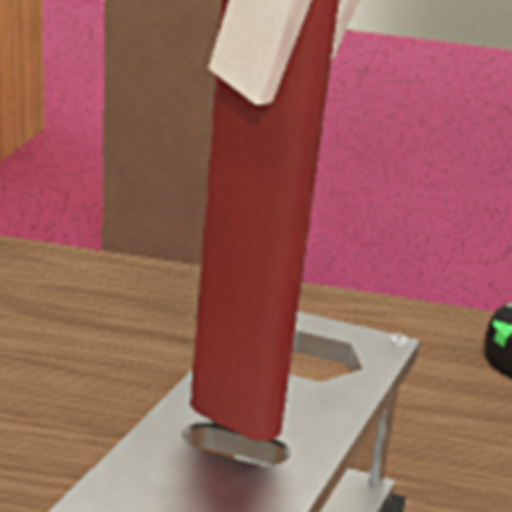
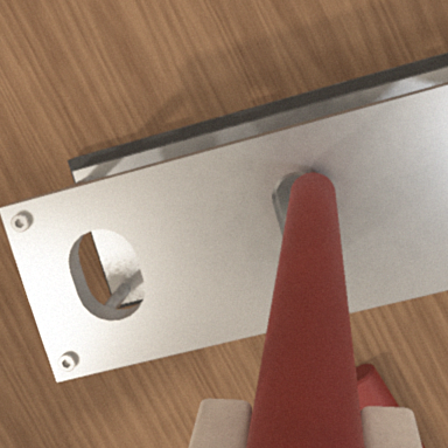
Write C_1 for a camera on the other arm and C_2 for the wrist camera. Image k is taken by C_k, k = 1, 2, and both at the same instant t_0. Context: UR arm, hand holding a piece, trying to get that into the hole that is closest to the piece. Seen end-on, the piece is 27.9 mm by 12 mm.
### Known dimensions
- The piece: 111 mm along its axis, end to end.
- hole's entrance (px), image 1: (236, 443)
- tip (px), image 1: (235, 419)
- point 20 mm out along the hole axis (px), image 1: (242, 375)
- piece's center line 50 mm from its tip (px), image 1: (253, 241)
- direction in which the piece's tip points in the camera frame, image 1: [-0.10, 0.81, 0.57]
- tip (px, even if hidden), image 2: (312, 222)
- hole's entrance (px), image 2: (305, 224)
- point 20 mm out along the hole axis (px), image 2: (305, 248)
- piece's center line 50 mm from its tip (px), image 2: (310, 309)
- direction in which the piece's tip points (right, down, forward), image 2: [0.10, -0.15, 0.98]
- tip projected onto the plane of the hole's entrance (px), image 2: (312, 216)
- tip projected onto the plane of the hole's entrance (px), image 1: (233, 437)
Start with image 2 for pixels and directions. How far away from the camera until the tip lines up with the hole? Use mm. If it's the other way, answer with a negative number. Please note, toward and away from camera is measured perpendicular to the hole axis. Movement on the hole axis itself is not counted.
2.3
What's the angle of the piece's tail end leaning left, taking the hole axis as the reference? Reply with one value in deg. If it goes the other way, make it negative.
1
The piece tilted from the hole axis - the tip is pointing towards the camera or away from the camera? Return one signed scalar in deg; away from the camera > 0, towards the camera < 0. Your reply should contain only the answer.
-2
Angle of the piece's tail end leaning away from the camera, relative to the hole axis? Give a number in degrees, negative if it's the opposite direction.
2
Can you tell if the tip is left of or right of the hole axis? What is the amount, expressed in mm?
right, 1.9 mm
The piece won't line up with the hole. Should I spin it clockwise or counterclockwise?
Spin it 16° counterclockwise.
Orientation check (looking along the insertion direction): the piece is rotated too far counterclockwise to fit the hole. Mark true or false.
False
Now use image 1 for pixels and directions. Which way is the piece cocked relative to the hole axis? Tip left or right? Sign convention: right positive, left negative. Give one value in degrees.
-1
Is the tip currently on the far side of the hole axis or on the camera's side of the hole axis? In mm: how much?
far side, 2.8 mm
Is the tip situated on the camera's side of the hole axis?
no
